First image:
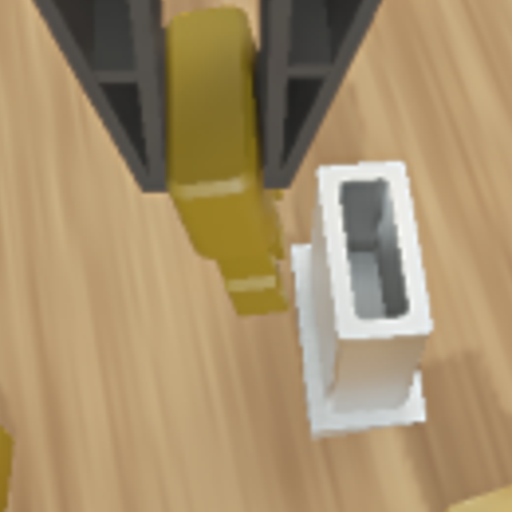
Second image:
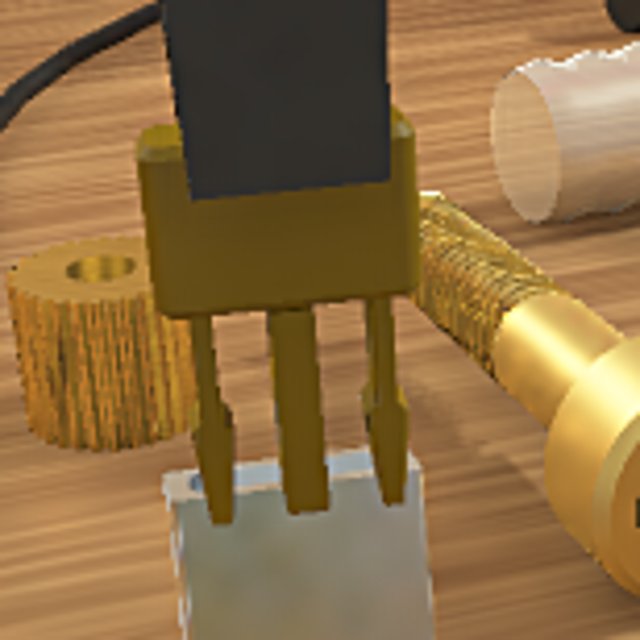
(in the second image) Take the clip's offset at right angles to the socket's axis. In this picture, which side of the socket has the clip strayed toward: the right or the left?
It has strayed toward the right.
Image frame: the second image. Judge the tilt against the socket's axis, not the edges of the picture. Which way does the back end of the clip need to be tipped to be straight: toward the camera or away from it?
The back end needs to be tipped away from the camera.
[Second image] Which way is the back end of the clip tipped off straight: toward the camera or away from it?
The back end is tipped toward the camera.
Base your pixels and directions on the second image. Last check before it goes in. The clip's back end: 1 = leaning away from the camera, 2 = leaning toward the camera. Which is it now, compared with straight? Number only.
2
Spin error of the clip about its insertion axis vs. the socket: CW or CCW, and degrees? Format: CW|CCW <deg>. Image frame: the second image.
CW 3
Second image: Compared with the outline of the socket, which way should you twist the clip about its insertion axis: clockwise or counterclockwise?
Twist it counterclockwise.
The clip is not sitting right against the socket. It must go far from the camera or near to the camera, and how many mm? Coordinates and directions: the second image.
Far from the camera, by 15.1 mm.
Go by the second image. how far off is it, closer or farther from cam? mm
closer, 15.1 mm
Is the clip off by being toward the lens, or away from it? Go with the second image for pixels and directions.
Toward the lens, 15.1 mm.
